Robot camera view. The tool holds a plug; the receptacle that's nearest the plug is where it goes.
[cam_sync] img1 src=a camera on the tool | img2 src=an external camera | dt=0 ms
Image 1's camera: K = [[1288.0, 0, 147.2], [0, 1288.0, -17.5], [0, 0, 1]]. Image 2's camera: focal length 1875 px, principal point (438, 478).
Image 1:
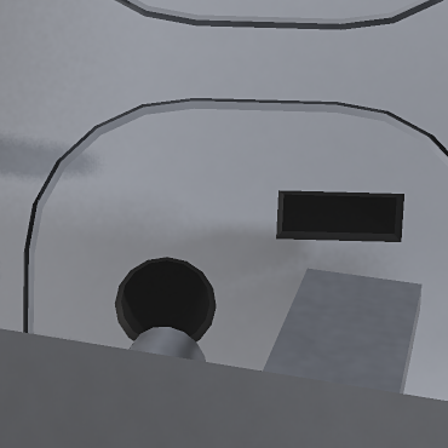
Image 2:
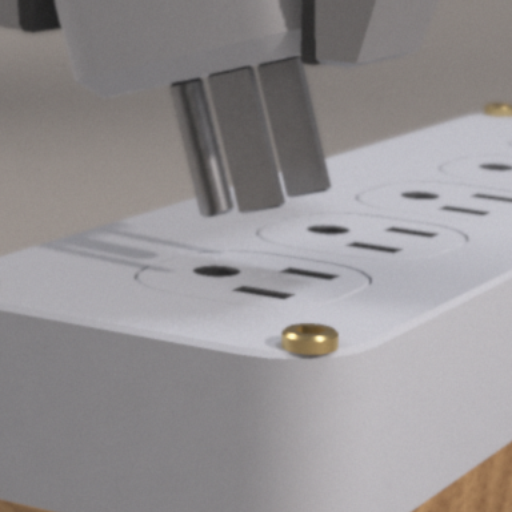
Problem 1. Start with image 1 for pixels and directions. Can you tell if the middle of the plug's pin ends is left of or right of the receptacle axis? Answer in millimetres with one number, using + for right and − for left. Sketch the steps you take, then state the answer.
Tip at (268, 377), receptacle at (255, 307)
Gap along the axis ≈ 9.6 mm
Pushed straight in, it lands at (254, 307)
Its miss has a component of 1.7 px left
Scale that way ≈ 15.41 px/mm
Offset = 1.7 / 15.41 = 0.1 mm
Answer: -0.1
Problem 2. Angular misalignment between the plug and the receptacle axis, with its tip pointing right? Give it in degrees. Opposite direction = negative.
+16
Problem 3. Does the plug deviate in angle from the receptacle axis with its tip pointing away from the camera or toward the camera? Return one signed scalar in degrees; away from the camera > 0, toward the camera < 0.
+4
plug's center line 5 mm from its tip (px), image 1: (250, 419)
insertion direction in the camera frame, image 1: [0.00, -0.18, 0.98]
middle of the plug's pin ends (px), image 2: (254, 207)
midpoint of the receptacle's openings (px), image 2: (254, 277)
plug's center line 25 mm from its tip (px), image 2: (210, 20)
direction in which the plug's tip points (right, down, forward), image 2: [0.21, 0.95, 0.22]
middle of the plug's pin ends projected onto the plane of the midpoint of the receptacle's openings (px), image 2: (253, 277)
